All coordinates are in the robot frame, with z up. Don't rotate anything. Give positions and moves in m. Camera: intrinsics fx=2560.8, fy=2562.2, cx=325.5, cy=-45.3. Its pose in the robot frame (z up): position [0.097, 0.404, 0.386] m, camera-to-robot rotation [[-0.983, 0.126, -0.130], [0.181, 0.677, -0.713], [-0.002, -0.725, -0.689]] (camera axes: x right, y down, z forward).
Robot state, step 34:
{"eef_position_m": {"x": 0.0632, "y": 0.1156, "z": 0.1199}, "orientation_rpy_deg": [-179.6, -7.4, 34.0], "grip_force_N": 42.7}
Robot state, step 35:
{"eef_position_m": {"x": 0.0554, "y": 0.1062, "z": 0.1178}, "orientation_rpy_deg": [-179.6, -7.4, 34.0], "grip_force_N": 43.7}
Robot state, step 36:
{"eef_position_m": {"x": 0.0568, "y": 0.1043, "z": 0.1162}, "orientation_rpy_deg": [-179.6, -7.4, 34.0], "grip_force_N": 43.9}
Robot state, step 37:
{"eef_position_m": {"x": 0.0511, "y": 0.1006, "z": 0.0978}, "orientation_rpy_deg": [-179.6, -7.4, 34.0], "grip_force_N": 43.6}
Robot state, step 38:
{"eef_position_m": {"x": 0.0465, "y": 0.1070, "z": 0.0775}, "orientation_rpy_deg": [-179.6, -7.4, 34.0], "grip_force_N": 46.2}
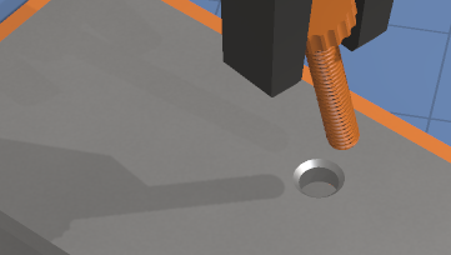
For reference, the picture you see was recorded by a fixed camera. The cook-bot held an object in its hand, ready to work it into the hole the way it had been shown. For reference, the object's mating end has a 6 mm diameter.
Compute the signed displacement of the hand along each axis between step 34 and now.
{"x": -0.0167, "y": -0.0086, "z": -0.0424}
